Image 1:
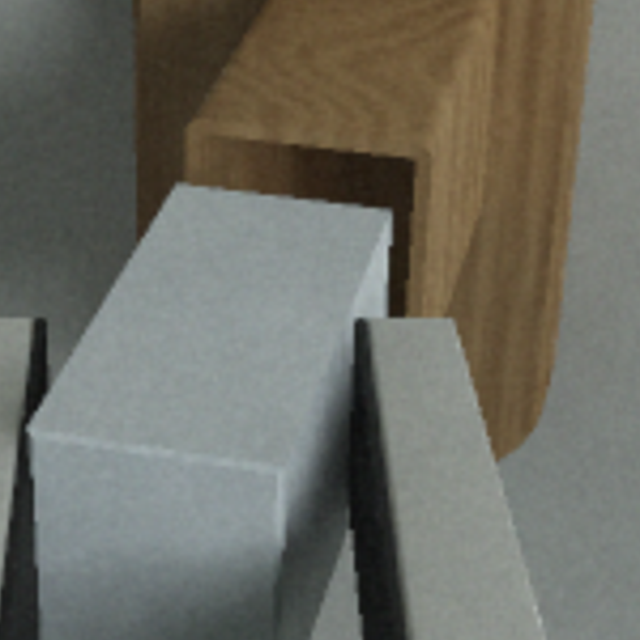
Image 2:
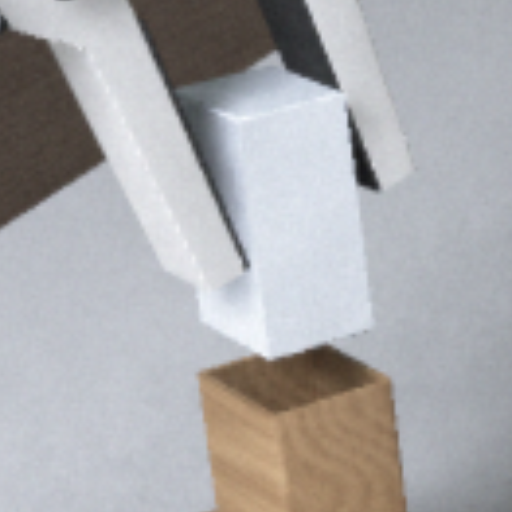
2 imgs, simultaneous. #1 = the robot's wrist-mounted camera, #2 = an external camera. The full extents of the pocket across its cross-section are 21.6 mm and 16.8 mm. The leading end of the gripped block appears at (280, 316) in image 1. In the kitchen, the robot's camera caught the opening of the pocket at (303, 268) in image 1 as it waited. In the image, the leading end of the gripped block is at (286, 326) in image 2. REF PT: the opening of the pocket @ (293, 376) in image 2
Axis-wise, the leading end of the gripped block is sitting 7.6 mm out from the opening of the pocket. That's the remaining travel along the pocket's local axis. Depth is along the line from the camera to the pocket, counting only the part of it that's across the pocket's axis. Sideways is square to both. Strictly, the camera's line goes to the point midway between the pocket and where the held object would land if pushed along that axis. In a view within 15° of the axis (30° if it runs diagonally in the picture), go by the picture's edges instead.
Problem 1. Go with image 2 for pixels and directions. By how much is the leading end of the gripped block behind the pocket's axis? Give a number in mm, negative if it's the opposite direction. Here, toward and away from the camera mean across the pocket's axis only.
0.1
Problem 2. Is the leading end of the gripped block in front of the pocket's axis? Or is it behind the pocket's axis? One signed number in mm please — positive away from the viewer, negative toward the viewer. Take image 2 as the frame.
0.1
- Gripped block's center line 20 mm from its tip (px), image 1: (214, 458)
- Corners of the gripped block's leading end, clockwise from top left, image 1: (177, 181), (392, 207), (378, 444), (178, 415)
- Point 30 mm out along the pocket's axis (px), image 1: (206, 476)
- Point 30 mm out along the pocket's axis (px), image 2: (267, 177)
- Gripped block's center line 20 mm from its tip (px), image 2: (269, 193)
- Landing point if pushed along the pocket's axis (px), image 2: (293, 376)
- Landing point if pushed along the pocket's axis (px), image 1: (302, 269)
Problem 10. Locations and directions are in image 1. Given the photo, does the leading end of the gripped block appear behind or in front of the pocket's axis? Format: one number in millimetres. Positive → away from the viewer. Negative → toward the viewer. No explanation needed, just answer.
0.1
